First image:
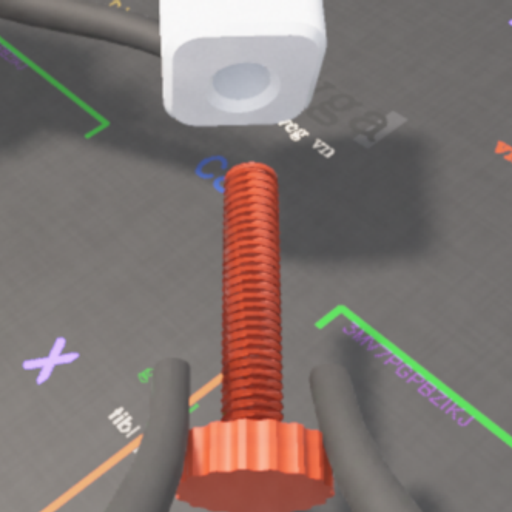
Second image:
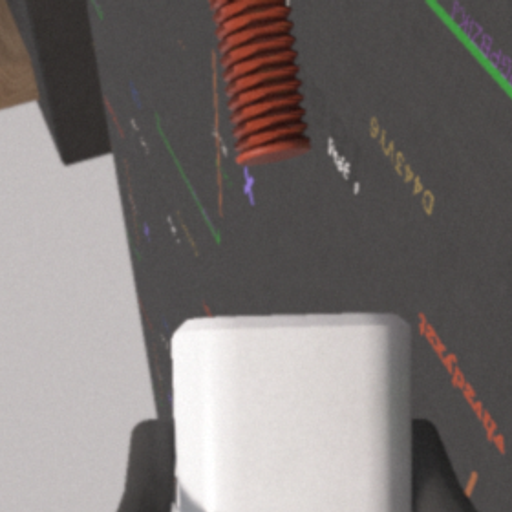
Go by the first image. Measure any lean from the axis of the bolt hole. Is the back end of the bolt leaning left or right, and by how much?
Left, 3°
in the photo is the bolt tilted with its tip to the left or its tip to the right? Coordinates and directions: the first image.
right
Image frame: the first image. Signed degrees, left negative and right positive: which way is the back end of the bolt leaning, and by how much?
-3°
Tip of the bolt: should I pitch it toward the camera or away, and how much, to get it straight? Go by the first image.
Toward, 9°
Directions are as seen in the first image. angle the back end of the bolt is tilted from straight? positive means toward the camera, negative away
+9°
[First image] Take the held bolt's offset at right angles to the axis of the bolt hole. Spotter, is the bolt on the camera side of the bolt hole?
Yes
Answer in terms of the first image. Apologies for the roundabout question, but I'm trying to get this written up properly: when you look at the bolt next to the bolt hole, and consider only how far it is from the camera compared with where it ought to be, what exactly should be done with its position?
Move it farther from the camera
